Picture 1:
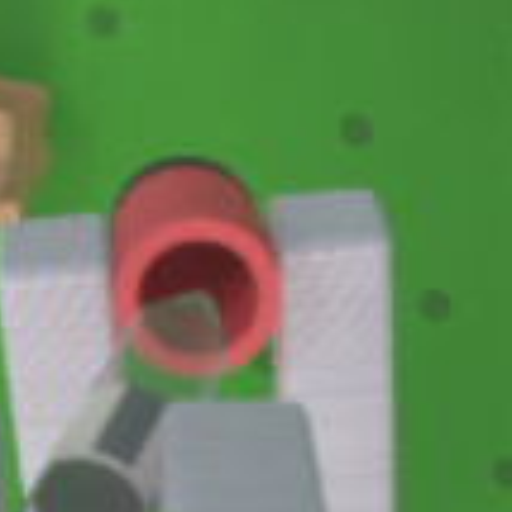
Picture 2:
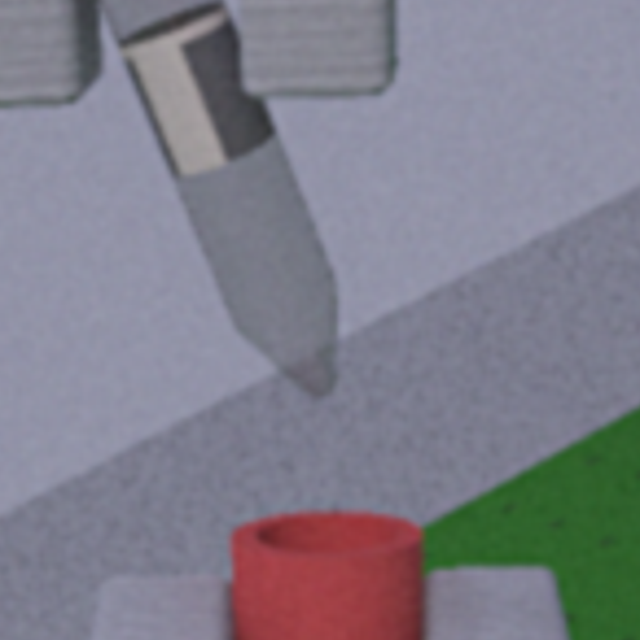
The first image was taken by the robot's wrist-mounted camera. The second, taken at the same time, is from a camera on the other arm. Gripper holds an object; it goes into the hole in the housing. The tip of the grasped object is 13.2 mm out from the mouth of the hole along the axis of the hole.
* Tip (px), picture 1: [200, 302]
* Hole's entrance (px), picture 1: [197, 298]
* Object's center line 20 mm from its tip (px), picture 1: [147, 400]
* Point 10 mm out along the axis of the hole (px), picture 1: [203, 325]
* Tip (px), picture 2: [321, 392]
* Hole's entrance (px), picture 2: [326, 533]
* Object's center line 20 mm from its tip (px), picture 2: [246, 206]
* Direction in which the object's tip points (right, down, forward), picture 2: [0.35, 0.85, 0.39]
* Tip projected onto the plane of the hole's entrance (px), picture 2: [324, 524]
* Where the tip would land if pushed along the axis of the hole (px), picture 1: [194, 267]
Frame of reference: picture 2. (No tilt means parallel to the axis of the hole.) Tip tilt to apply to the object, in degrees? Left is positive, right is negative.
+19°
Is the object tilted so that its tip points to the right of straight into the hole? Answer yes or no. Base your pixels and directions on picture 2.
yes
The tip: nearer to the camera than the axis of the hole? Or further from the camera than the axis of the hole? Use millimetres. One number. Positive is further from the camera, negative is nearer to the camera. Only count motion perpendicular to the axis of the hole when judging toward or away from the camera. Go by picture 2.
3.6
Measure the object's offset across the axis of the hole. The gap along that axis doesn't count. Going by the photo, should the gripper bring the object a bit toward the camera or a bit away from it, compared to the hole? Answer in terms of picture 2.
A bit toward the camera, 3.6 mm.
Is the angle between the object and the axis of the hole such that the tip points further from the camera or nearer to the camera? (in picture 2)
Further
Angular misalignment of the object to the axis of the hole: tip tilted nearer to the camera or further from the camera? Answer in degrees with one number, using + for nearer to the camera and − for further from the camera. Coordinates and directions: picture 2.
-11
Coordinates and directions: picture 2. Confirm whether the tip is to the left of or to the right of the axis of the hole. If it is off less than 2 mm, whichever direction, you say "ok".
ok
